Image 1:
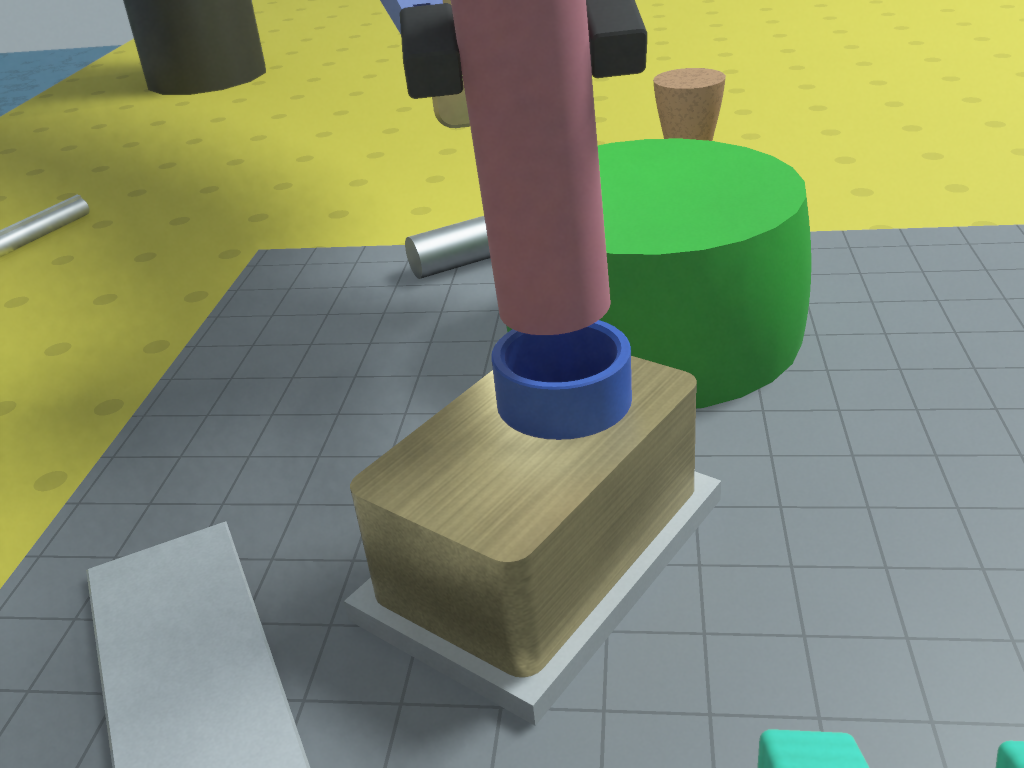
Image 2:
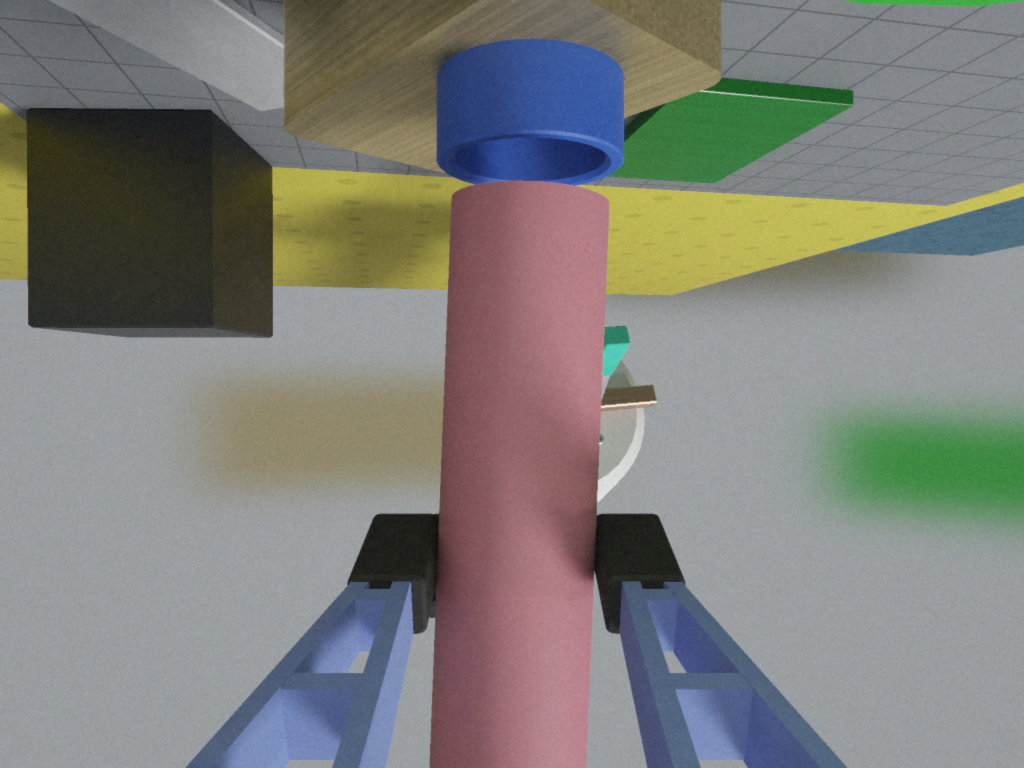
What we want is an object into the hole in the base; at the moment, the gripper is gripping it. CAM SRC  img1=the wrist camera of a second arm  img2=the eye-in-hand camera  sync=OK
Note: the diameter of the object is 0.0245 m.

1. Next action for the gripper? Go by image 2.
Tilt the object's back end 2° right, pivoting on its tip. Move the object 5.9 mm away from the camera. Then guide it straight in.
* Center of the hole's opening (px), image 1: [560, 349]
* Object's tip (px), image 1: [554, 306]
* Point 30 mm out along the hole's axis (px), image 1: [551, 221]
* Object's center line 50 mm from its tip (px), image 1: [527, 77]
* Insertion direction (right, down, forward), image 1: [0.09, 0.84, 0.54]
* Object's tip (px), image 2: [530, 202]
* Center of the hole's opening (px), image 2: [529, 165]
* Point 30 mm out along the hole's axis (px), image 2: [529, 348]
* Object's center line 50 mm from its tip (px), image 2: [517, 524]
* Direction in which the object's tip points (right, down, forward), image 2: [0.04, -1.00, -0.01]
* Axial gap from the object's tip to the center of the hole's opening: 7.6 mm
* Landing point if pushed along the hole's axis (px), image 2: [530, 153]
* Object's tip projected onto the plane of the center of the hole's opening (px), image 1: [556, 336]
